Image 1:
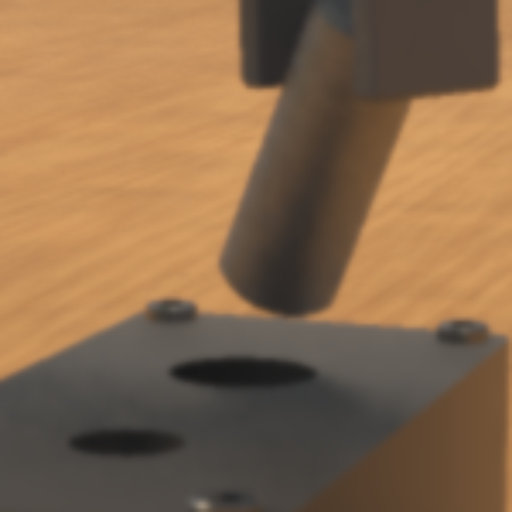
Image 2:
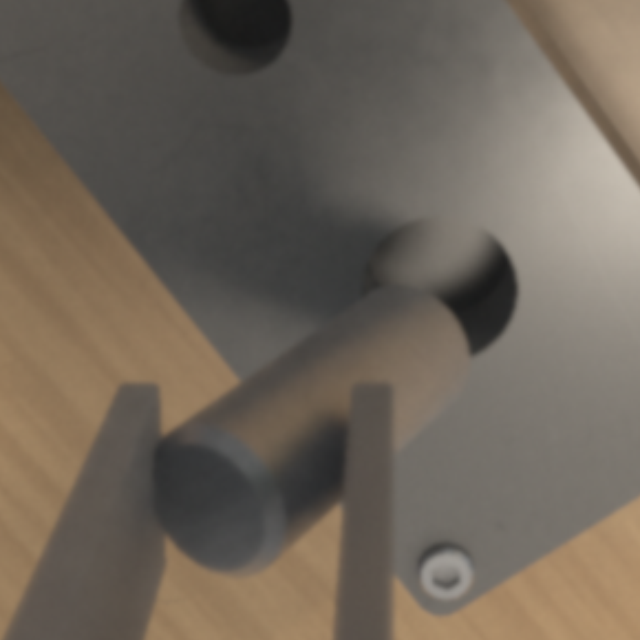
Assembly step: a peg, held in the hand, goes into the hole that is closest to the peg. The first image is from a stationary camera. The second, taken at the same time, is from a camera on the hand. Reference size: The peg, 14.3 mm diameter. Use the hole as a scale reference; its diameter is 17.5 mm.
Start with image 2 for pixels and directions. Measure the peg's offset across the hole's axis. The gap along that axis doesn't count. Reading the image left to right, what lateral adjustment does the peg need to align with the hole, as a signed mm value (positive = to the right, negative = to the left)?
+2.8 mm
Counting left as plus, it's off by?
2.8 mm
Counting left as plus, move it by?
-2.8 mm
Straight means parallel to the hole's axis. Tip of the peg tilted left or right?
Right
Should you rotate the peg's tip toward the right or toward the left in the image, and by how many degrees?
Toward the left, 27°
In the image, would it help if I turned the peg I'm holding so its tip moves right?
No
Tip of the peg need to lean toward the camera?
No
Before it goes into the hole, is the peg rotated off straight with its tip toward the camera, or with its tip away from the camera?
It's rotated with its tip toward the camera.
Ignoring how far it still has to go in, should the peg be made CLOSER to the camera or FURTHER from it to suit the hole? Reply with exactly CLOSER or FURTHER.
CLOSER
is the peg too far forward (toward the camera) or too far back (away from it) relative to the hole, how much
too far back, 2.2 mm
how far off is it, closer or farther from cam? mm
farther, 2.2 mm
